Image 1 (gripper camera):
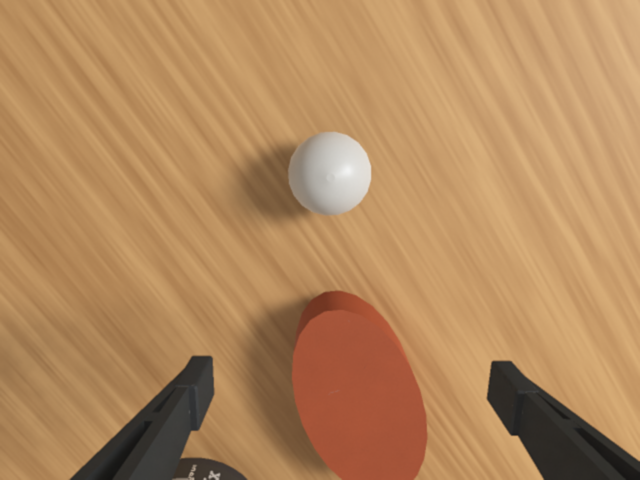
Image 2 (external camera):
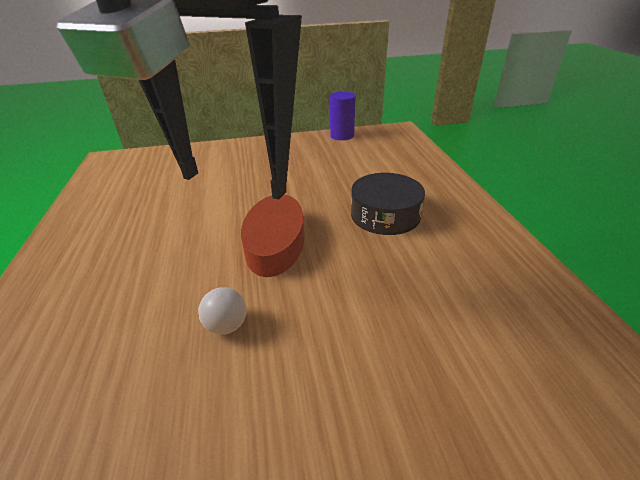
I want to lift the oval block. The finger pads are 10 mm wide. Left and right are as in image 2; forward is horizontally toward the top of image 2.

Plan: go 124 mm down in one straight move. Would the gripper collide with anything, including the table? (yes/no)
yes
